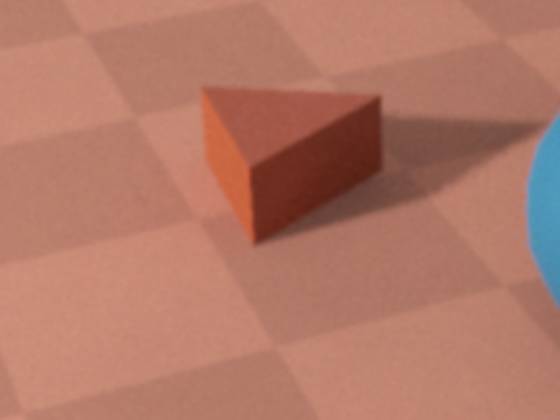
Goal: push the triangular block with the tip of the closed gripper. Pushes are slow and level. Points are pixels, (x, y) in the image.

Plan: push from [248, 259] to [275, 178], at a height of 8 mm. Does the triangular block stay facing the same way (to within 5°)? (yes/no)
no
